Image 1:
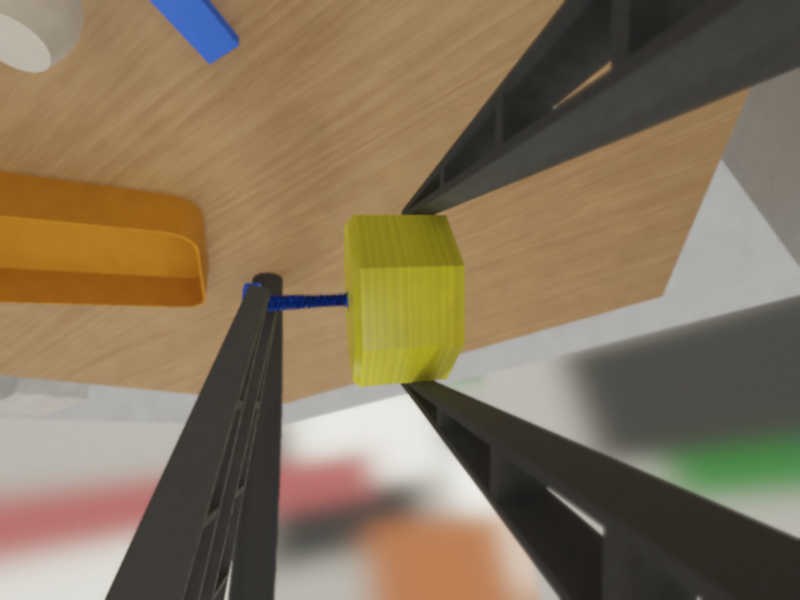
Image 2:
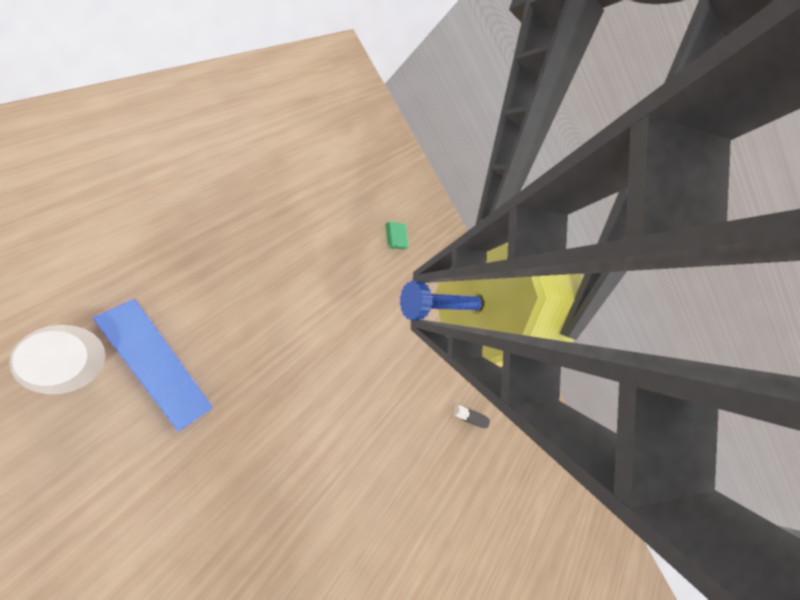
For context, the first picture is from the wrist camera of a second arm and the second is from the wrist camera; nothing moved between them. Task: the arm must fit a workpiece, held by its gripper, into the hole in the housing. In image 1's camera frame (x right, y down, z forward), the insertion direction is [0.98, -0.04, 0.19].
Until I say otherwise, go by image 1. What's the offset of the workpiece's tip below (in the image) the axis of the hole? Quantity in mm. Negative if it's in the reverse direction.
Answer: 0.0
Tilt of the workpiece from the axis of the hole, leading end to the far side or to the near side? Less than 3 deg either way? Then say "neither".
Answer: neither
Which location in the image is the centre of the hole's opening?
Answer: [348, 299]
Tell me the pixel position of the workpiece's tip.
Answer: [347, 299]
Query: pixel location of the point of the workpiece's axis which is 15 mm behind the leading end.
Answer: [295, 302]
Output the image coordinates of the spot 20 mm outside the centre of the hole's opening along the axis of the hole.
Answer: [277, 302]
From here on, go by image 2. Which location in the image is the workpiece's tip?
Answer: [476, 303]
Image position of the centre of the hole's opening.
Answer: [476, 303]
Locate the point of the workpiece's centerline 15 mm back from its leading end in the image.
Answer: [443, 301]
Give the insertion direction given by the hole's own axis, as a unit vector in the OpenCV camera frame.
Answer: [0.82, 0.04, 0.57]
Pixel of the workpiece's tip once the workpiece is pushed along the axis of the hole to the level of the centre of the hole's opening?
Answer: [476, 303]
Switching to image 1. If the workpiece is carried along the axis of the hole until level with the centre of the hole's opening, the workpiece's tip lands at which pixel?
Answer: [348, 299]
